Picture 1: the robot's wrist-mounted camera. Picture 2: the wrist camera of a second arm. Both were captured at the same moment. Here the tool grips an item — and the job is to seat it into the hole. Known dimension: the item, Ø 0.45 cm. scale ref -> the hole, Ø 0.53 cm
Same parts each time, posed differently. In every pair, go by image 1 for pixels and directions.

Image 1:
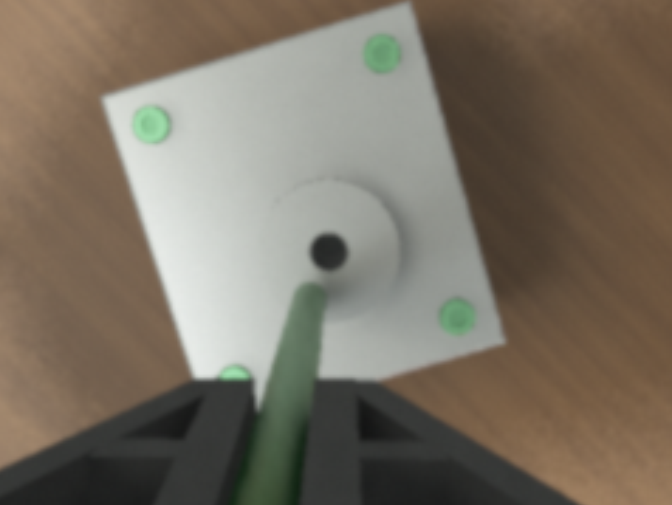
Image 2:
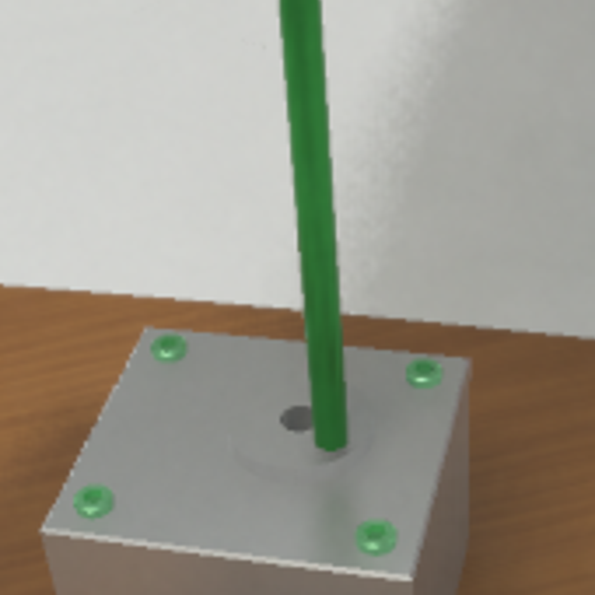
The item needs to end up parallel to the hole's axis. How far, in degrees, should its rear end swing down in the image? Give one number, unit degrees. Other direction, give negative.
0.0
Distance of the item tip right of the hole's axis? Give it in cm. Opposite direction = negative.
-0.26
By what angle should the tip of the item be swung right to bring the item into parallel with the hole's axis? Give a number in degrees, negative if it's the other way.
0.0
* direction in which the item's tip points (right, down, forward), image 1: [-0.02, -0.21, 0.98]

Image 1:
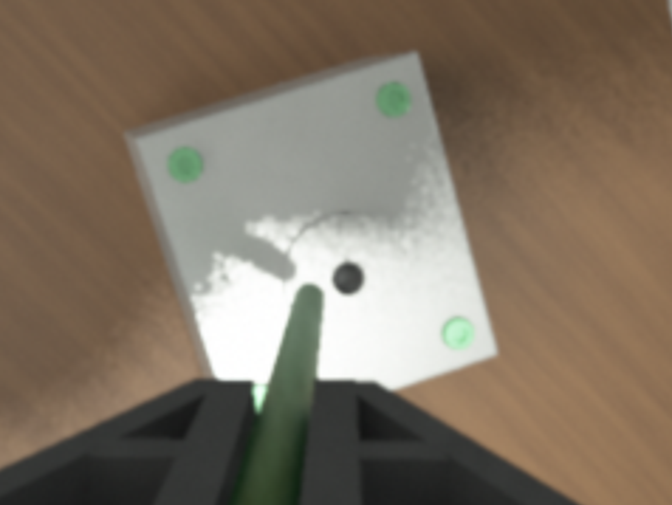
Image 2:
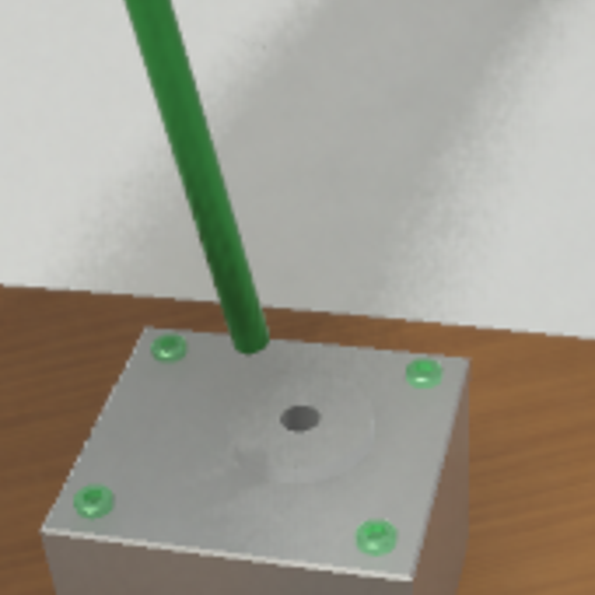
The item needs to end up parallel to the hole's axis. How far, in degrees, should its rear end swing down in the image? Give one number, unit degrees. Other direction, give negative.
1.5
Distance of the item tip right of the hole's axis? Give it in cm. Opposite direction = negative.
-0.91
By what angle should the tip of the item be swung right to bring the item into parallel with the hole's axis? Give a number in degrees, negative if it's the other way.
-11.1
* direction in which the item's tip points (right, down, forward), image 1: [-0.02, -0.21, 0.98]

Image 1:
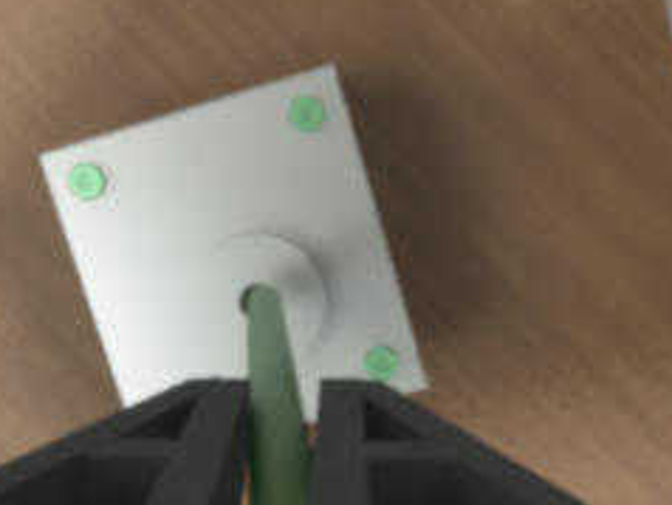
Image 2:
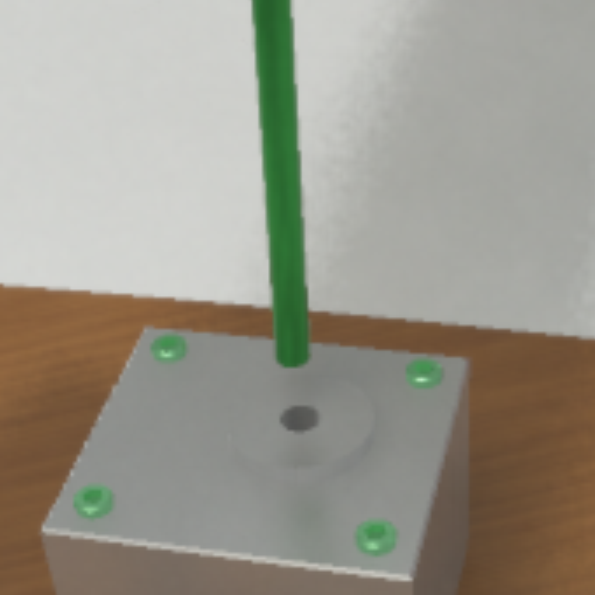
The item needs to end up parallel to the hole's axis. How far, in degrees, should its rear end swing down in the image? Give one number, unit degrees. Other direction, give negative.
0.2
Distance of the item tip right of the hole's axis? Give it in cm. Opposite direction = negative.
0.12
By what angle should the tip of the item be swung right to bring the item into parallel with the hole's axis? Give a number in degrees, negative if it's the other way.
2.7
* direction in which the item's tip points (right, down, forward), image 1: [-0.08, -0.21, 0.97]

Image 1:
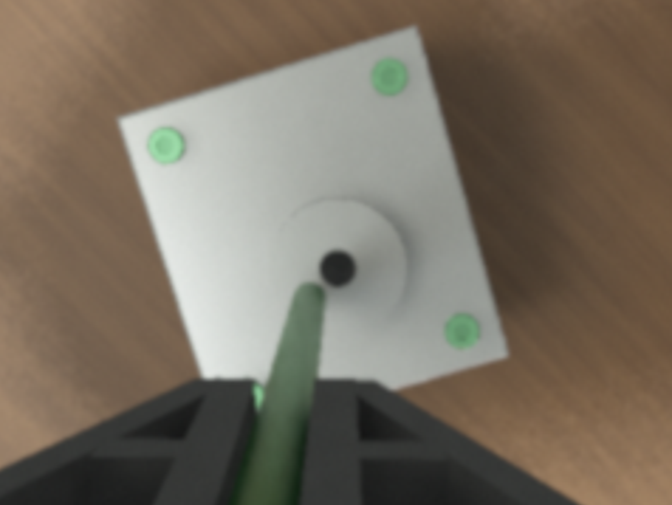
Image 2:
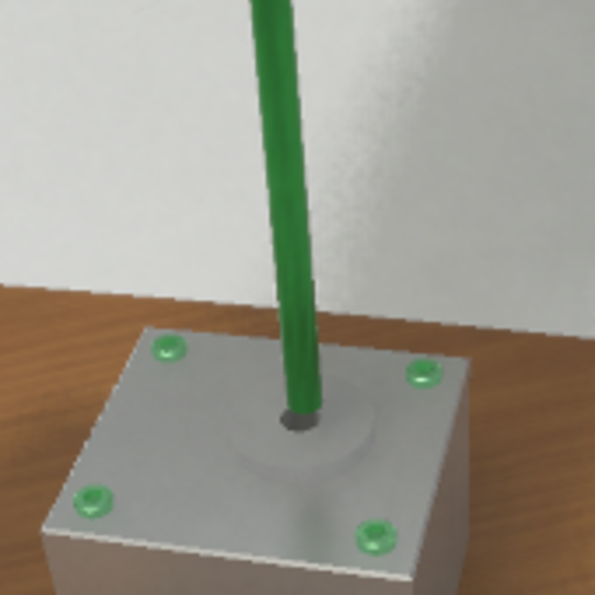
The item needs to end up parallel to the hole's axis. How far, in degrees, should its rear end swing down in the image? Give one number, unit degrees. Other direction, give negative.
0.0
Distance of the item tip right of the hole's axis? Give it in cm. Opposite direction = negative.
-0.38
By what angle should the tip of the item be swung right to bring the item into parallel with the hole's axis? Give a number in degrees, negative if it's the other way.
0.0
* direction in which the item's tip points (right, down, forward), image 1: [-0.02, -0.21, 0.98]
